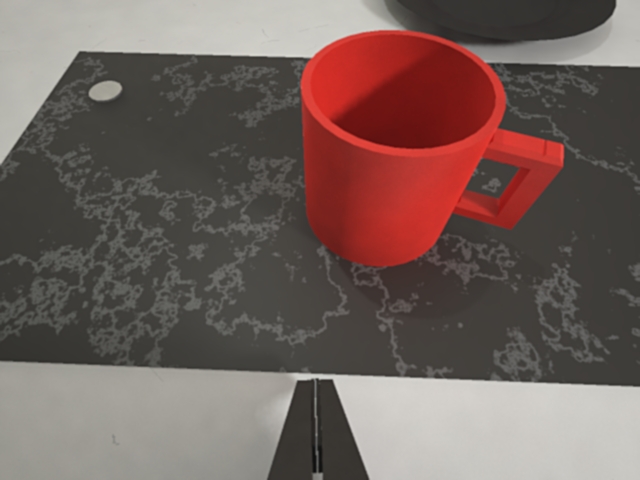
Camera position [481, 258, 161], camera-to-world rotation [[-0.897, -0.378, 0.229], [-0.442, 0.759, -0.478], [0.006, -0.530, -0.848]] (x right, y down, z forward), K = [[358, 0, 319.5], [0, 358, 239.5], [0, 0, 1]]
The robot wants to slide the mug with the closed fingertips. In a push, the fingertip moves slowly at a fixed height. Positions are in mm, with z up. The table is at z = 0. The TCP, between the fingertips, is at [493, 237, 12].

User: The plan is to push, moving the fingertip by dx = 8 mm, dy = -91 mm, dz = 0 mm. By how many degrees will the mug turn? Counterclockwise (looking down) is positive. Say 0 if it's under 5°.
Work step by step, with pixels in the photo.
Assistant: The push goes from [315, 390] to [380, 213].
In the photo, it goes mostly up.
The center of mass is at [395, 168]. Projected to the push's height, it's at [388, 195].
The push's line passes through the center of mass.
Pushing up, through the center of mass, slides it with almost no turn.
Answer: 0

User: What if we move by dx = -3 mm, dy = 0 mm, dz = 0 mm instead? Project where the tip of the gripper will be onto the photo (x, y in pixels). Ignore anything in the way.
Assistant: [322, 393]

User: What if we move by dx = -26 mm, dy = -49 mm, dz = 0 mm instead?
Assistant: [417, 311]

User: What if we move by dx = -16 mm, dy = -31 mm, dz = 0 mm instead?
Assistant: [383, 336]

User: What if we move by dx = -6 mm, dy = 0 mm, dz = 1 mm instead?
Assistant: [330, 397]

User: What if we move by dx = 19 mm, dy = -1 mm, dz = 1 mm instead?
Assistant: [273, 363]

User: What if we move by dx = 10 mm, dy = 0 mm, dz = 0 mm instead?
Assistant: [293, 378]
